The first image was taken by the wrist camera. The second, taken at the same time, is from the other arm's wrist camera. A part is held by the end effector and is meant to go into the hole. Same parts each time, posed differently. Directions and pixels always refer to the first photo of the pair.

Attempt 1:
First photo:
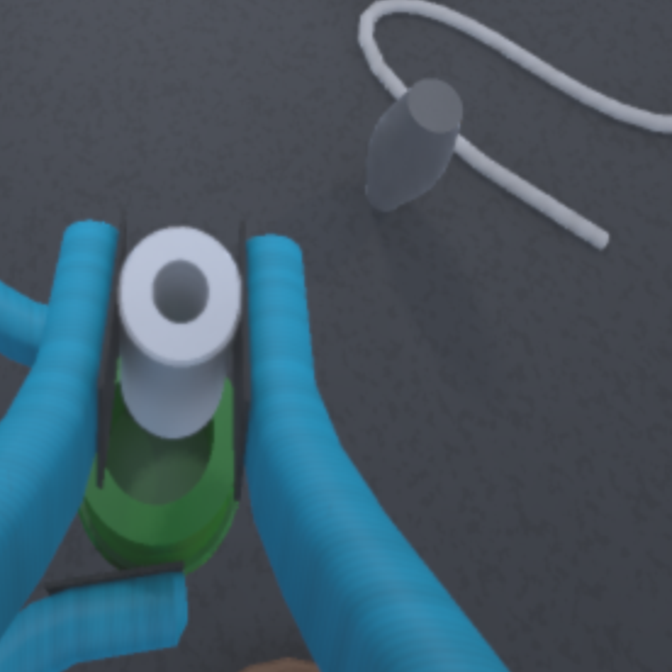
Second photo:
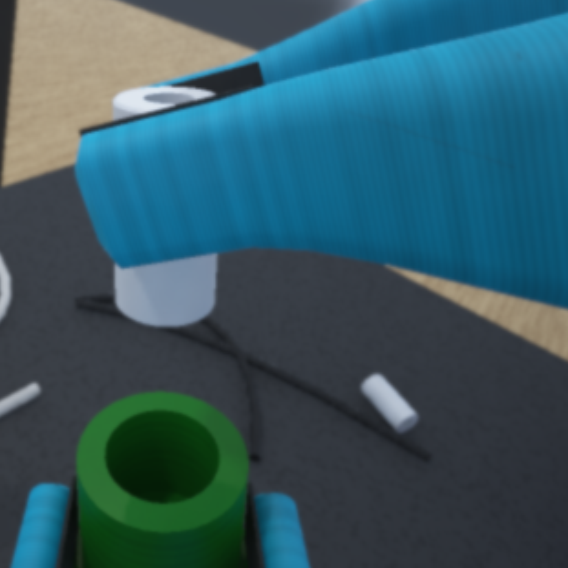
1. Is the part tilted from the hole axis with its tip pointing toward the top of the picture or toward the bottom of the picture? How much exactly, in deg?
0 deg
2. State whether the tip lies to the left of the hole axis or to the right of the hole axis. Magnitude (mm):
2.2 mm right
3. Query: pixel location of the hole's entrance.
(157, 429)
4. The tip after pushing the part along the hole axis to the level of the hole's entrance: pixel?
(170, 427)

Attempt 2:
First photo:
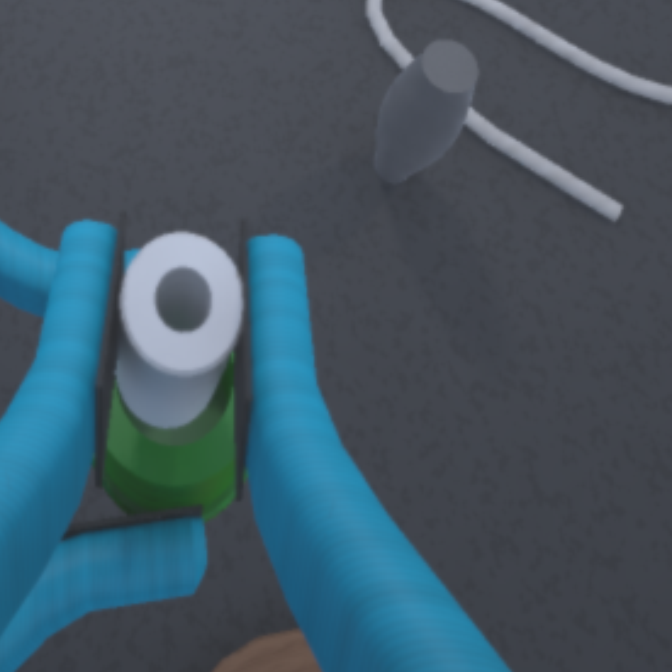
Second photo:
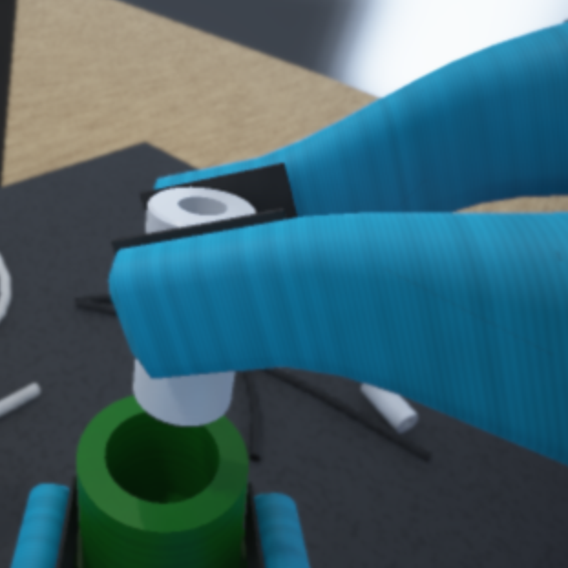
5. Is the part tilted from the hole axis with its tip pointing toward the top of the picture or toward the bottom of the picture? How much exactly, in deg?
4 deg up
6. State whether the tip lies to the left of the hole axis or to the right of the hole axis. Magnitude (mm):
1.4 mm left
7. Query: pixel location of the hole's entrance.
(174, 370)
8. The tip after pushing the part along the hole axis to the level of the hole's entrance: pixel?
(165, 393)
